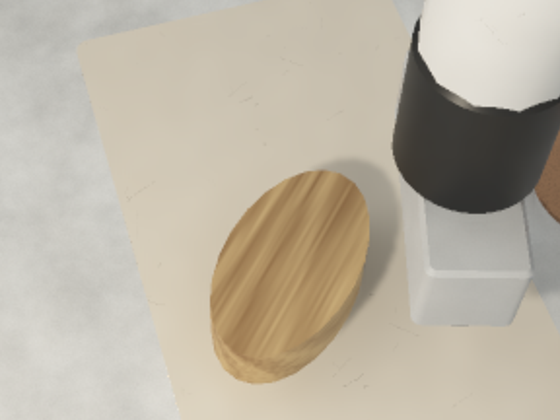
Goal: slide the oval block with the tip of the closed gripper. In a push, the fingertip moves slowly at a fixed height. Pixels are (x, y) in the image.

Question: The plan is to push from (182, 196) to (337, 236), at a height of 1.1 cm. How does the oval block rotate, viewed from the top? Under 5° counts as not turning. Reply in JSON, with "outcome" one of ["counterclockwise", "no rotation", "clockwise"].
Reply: {"outcome": "clockwise"}
